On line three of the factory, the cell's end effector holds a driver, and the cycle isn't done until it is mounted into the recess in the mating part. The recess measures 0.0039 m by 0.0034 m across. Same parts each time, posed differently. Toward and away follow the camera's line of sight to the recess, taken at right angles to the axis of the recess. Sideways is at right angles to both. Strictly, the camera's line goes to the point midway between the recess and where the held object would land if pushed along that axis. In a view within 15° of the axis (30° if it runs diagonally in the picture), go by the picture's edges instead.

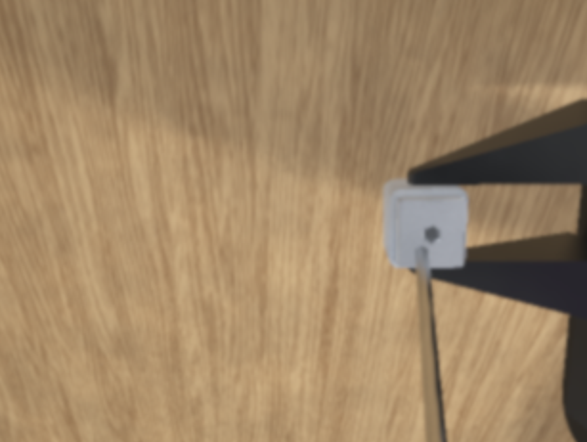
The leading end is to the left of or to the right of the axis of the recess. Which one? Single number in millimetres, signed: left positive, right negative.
2.3

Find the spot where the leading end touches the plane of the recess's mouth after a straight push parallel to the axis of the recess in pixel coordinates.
(421, 251)

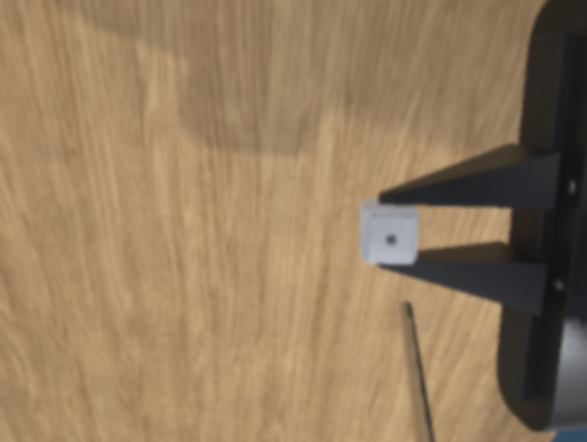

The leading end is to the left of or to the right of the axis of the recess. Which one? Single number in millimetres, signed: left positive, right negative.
2.4

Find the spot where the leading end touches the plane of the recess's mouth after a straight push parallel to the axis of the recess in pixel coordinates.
(384, 246)

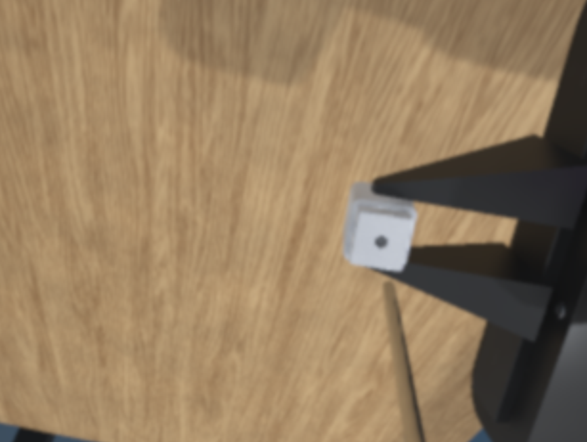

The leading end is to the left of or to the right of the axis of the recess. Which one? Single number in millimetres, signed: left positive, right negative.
0.1

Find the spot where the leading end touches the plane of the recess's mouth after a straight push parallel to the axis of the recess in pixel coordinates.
(380, 242)

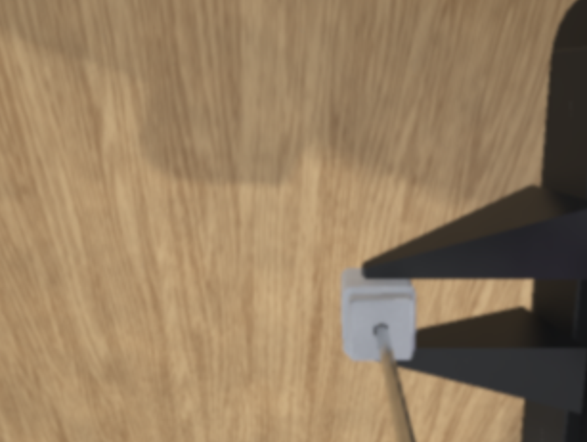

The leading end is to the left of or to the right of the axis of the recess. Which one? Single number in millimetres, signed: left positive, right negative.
0.0

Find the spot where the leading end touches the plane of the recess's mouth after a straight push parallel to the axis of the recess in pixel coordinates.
(381, 330)

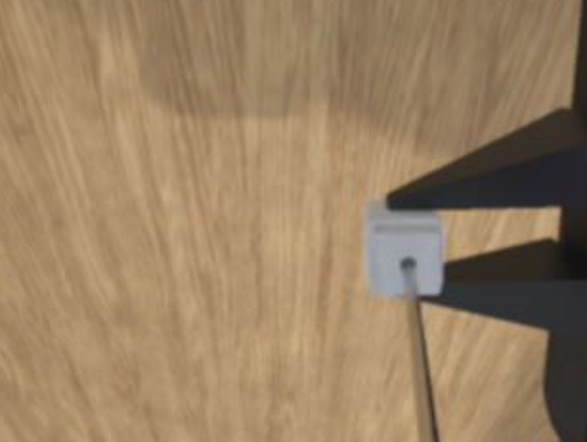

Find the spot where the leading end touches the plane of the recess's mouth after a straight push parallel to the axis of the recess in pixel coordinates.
(408, 270)

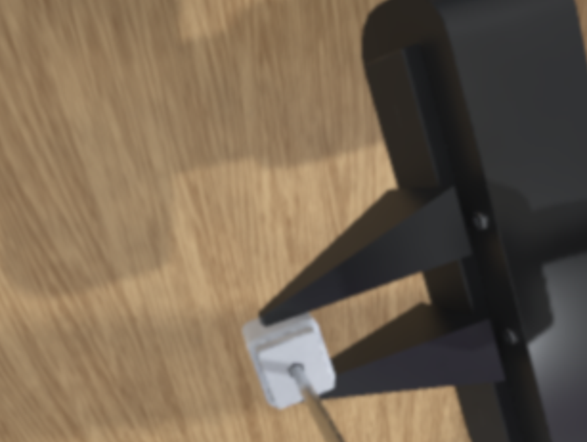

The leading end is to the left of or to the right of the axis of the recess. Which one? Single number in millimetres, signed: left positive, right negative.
0.1

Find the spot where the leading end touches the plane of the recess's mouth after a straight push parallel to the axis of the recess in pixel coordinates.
(295, 370)

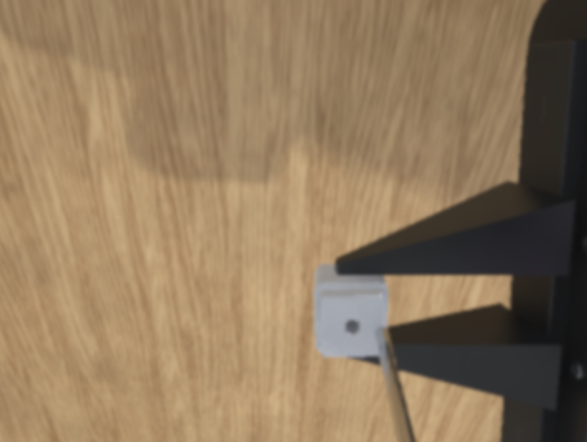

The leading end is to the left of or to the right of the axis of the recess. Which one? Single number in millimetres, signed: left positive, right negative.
-6.9

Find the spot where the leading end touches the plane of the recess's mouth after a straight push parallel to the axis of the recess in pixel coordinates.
(381, 331)
